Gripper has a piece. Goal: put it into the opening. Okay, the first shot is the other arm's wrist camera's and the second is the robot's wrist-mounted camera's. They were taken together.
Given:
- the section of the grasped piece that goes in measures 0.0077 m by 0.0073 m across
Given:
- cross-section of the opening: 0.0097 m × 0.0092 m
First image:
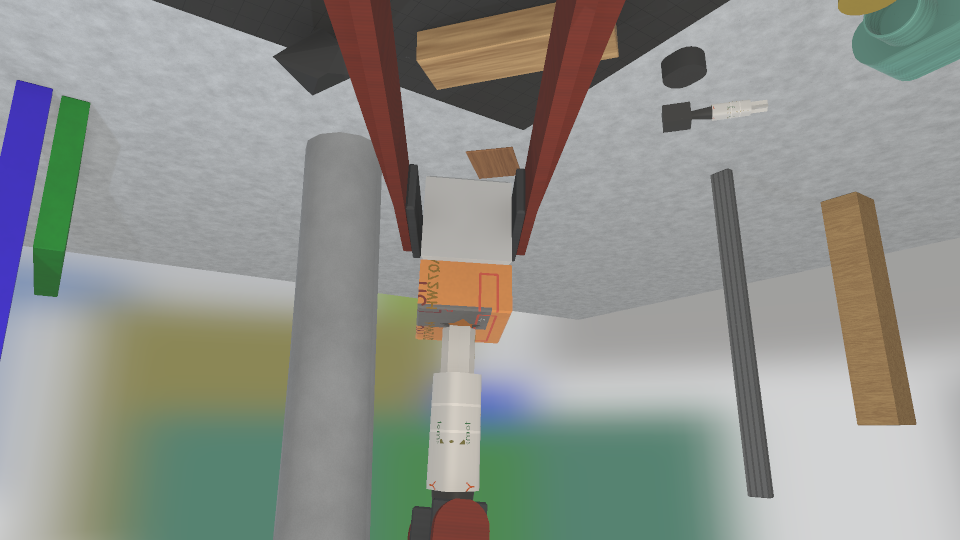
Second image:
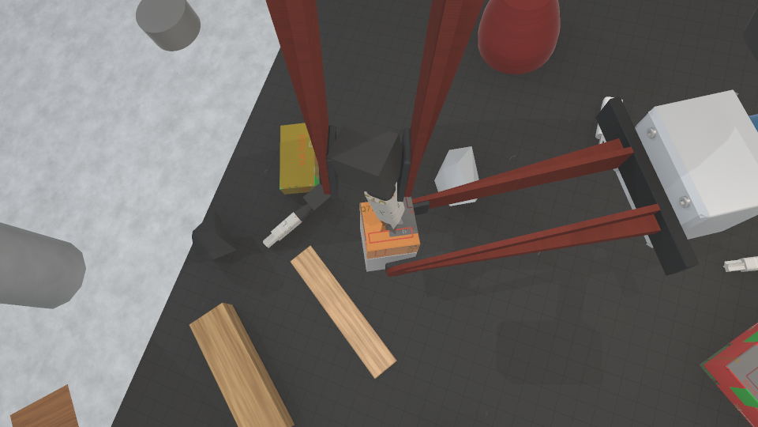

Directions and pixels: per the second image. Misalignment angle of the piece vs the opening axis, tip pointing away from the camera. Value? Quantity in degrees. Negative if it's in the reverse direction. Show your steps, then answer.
Tip at (394, 220)
50 mm back along its center line: (373, 171)
If it were straight, that would be at (404, 165)
The difference has a component of 9.7 px nearer to the camera
At about 2.96 px/mm, that's 9.7 / 2.96 = 3.3 mm
Its tail end leans asin(3.3 / 50) = 4° that way, so its tip points further from the camera
Answer: 4
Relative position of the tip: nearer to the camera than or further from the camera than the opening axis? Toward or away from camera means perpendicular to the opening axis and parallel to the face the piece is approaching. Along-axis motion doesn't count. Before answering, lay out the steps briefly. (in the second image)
The second image: tip at (394, 220), opening at (389, 223)
The first image: tip at (459, 327), opening at (460, 327)
Let g be the gap along the axis, d the offset away from the second image's camera, and s the offset to the right in the second image
s ≈ 1.7 mm
In the second image it looks 1.3 mm out along the axis: 0.33 g + 0.94 d - 0.01 s = 1.3
In the first image it looks 0.1 mm out along the axis: 0.94 g - 0.13 d - 0.32 s = 0.1
Solving: g = 0.8 mm, d = 1.1 mm
Answer: Further
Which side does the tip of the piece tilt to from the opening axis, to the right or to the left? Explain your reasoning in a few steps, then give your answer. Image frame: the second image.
Tip at (394, 220)
50 mm back along its center line: (373, 171)
If it were straight, that would be at (404, 165)
The difference has a component of 29.3 px to the left
At about 3.27 px/mm, that's 29.3 / 3.27 = 9.0 mm
Its tail end leans asin(9.0 / 50) = 10° that way, so its tip points to the right
Answer: Right
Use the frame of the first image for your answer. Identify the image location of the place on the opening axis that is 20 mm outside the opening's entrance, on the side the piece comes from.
(458, 411)
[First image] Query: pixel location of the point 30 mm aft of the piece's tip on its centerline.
(453, 462)
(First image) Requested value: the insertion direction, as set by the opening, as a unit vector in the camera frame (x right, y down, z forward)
[0.02, -0.90, 0.43]
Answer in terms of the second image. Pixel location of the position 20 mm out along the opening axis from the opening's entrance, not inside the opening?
(392, 205)
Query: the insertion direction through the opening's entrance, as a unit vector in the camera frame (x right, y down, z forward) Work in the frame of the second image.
[-0.03, 0.35, 0.94]
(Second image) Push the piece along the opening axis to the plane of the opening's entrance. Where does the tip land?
(394, 221)
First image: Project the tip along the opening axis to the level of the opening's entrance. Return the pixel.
(459, 324)
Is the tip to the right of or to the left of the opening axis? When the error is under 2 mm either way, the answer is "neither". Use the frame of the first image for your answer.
neither
